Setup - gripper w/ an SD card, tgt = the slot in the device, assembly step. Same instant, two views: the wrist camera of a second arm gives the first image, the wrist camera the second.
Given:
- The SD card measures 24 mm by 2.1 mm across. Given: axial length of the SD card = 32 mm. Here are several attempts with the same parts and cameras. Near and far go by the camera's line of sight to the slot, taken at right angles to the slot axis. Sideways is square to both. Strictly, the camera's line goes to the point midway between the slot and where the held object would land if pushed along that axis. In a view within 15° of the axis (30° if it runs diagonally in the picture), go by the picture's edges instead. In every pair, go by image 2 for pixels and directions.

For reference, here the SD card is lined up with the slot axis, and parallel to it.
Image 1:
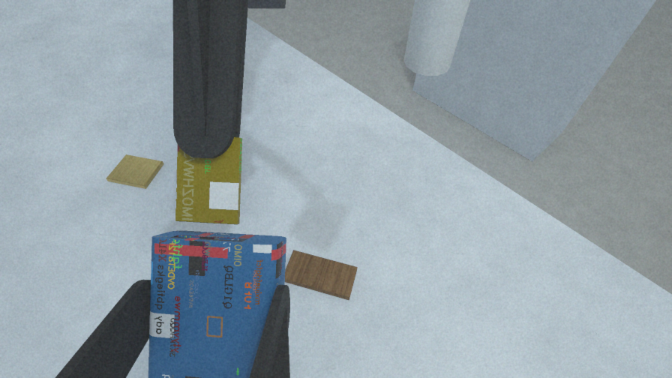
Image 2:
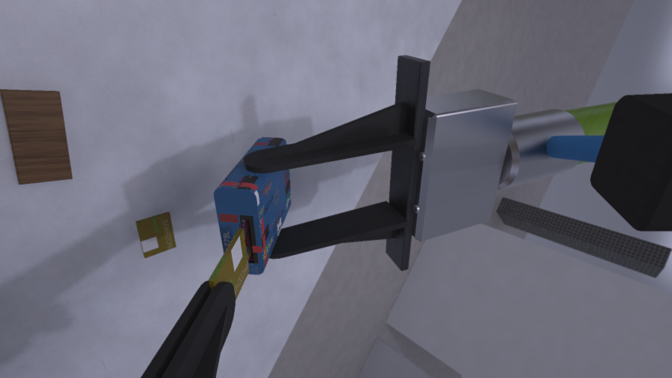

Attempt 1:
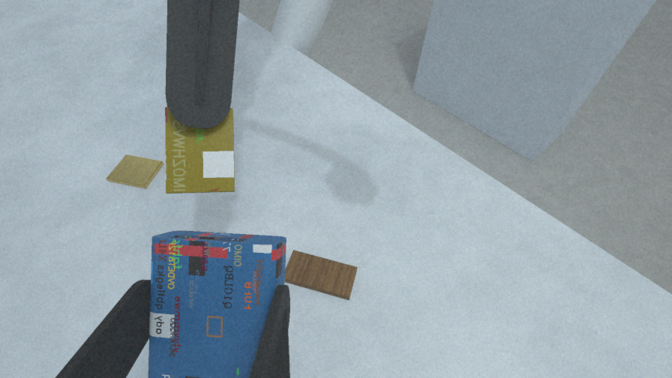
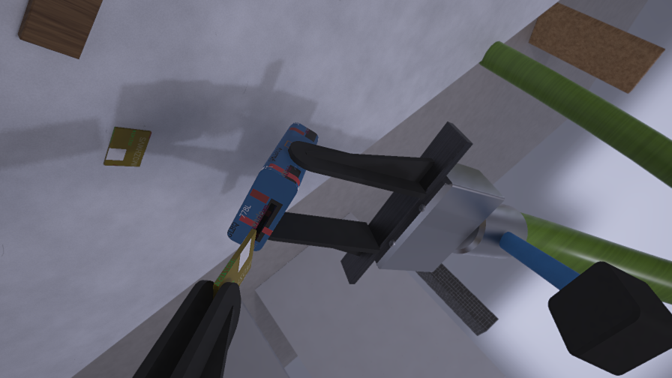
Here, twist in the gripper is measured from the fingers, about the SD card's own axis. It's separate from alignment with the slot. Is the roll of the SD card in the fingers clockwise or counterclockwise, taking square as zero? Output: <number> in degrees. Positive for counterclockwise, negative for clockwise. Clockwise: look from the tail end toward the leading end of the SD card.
-14
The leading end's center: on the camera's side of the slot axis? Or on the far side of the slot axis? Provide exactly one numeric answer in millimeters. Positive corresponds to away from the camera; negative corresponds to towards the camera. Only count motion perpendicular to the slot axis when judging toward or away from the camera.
2.5
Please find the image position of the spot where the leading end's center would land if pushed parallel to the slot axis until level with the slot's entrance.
(262, 226)
